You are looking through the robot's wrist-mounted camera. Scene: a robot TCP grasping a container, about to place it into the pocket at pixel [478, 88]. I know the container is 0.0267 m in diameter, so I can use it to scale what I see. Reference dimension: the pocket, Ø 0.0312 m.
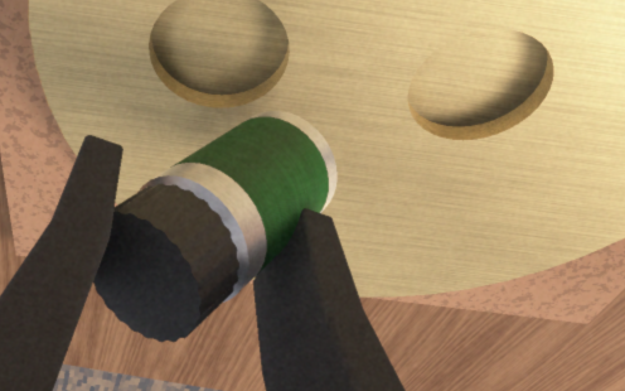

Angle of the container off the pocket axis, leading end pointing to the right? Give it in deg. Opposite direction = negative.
23
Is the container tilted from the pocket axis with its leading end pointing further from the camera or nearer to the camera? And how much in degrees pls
26° further
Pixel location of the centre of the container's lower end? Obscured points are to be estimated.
[286, 163]
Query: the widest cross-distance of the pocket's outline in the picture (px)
151
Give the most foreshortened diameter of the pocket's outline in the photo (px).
104
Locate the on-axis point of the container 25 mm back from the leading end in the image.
[229, 209]
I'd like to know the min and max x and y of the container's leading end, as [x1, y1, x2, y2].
[244, 116, 332, 208]
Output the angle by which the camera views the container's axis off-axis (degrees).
36
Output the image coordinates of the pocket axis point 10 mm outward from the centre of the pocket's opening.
[489, 117]
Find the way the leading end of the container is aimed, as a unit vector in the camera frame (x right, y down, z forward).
[0.55, -0.41, 0.72]
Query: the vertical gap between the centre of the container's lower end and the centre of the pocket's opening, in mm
13.3
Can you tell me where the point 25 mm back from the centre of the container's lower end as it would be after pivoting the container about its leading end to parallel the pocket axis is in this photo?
[289, 249]
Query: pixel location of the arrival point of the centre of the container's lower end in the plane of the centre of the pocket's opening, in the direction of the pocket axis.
[285, 125]
